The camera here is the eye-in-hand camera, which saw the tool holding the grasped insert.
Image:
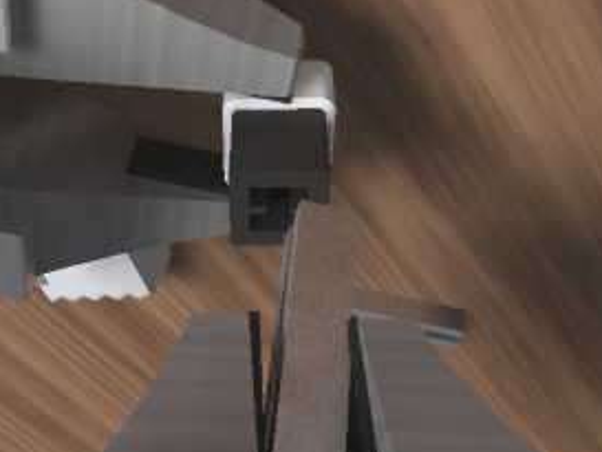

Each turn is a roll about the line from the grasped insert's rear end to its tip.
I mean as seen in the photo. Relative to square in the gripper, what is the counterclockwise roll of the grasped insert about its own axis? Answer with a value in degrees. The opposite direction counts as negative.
-9
